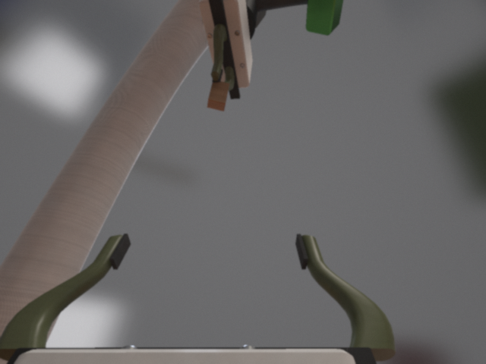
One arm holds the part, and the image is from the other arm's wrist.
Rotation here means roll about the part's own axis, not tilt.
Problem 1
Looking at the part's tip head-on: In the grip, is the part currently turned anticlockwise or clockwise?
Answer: Clockwise
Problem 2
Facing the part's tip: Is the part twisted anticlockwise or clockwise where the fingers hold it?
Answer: Clockwise
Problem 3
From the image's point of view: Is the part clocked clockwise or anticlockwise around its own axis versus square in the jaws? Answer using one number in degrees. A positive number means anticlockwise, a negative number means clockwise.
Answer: -21
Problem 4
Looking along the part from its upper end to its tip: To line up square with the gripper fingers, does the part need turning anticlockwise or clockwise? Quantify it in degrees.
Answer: Clockwise, 21 degrees
